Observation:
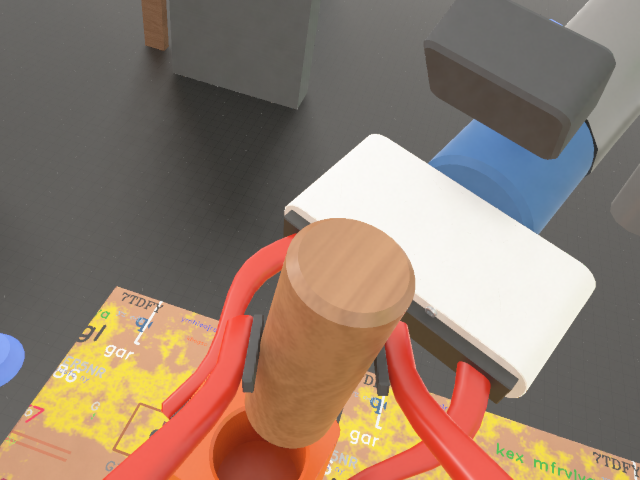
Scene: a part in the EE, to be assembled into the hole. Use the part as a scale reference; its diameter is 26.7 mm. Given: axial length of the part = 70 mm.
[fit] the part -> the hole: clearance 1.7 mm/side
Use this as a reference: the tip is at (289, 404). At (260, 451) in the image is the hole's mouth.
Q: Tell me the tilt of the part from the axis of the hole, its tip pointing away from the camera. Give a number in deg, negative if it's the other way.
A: -0.7
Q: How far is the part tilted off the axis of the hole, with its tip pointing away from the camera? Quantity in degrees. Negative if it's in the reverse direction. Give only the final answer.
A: -0.7
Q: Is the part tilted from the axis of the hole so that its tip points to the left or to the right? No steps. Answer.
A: Left
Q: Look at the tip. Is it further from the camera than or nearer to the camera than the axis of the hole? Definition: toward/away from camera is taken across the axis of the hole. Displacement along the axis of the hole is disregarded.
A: Further
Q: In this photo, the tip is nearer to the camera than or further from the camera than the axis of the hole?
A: Further
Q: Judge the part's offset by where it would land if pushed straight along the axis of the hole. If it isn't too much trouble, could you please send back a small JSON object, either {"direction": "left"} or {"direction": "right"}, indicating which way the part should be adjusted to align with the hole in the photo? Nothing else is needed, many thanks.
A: {"direction": "left"}
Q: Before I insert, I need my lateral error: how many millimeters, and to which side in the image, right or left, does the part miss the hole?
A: 7.0 mm, right
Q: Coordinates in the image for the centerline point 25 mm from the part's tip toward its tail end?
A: (307, 365)
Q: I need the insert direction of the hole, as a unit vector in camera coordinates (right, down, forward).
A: [-0.11, 0.63, 0.77]
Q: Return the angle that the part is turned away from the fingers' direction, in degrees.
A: 69.4 degrees
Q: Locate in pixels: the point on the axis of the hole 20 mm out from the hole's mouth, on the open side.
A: (262, 428)
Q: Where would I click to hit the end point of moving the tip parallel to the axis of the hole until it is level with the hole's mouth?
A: (283, 437)
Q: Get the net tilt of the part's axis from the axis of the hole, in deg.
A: 6.4 degrees
